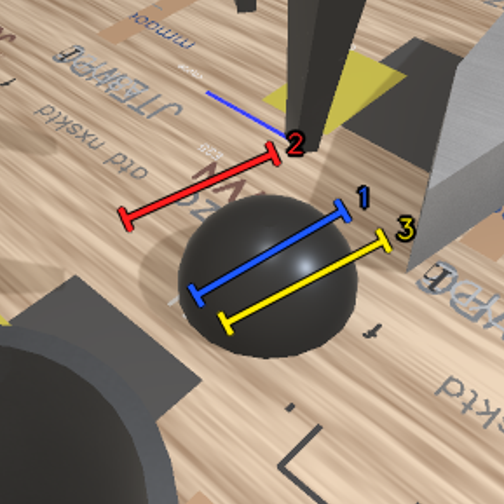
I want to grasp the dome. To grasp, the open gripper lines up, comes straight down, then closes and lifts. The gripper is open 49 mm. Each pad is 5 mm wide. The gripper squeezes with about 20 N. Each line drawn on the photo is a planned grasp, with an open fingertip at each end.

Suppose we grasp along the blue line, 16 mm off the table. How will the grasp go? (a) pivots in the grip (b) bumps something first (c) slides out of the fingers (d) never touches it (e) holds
c
